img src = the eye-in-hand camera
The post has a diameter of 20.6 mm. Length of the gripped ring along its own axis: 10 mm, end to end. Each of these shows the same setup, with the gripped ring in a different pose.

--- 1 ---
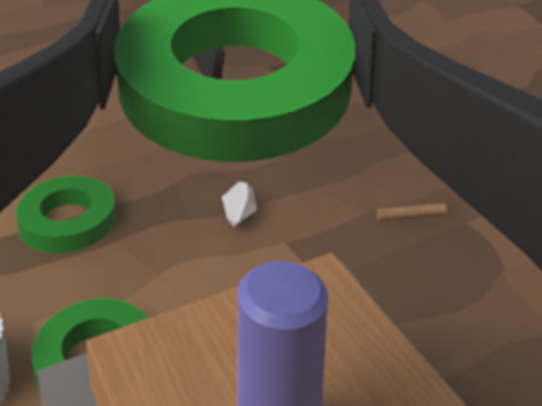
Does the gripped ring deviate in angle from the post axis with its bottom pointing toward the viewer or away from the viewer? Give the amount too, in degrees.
9° away
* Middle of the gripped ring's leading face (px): (234, 81)
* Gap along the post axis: 54.2 mm

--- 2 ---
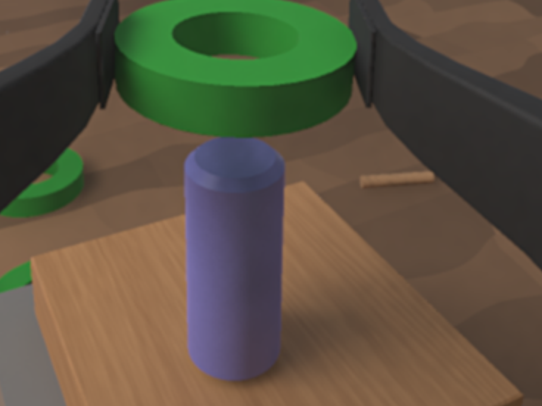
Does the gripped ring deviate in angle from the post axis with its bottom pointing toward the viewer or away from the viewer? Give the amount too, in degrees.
0°
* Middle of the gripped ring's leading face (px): (233, 80)
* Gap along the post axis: 18.1 mm

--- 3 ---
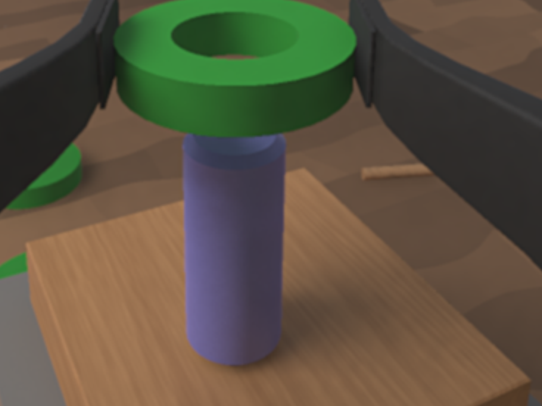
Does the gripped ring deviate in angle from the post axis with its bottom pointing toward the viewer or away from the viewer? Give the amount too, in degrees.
0°
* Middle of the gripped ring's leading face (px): (234, 80)
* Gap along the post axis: 11.6 mm

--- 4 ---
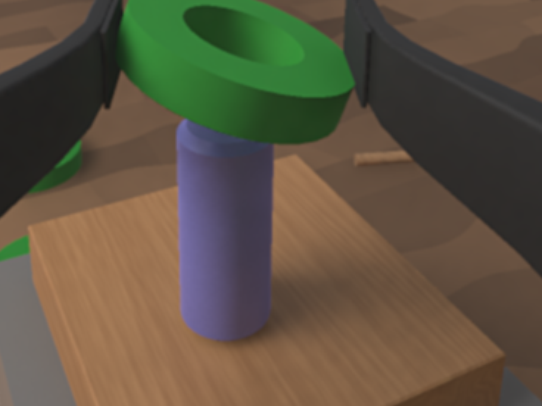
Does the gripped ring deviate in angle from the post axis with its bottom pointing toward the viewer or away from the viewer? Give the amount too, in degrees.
1° toward
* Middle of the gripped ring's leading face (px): (227, 78)
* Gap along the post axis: 14.3 mm

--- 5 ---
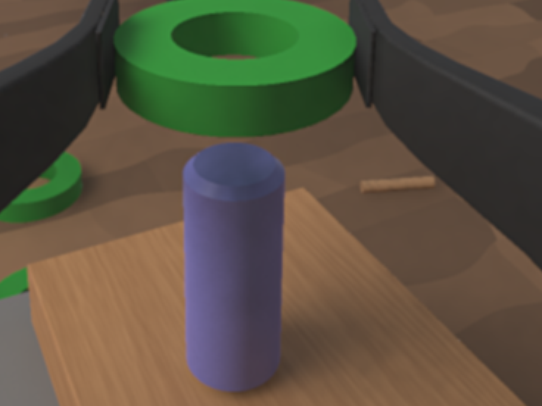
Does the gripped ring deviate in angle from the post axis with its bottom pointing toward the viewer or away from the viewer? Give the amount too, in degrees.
0°
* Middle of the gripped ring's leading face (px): (234, 80)
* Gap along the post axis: 18.2 mm

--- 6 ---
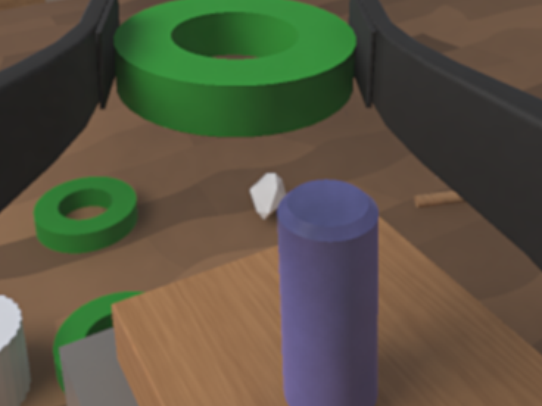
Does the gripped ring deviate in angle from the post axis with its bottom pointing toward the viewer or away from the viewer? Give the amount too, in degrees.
0°
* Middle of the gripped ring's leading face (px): (234, 80)
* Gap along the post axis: 27.4 mm

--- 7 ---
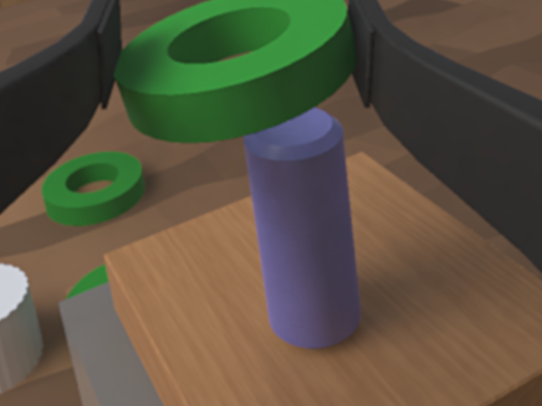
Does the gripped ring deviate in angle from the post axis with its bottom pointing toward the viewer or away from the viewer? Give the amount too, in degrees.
0°
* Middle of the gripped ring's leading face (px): (241, 78)
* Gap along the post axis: 14.0 mm

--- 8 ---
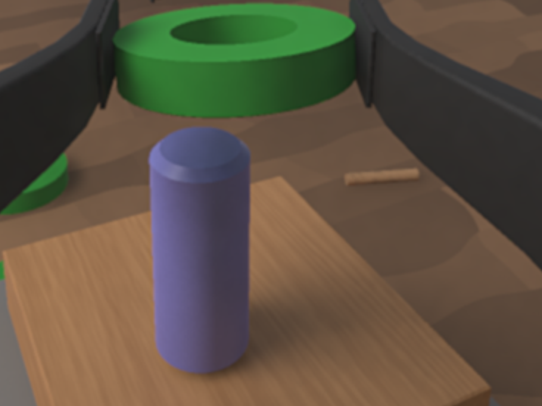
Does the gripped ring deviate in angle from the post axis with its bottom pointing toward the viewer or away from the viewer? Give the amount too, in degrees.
8° toward
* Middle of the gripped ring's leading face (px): (236, 77)
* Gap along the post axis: 17.0 mm
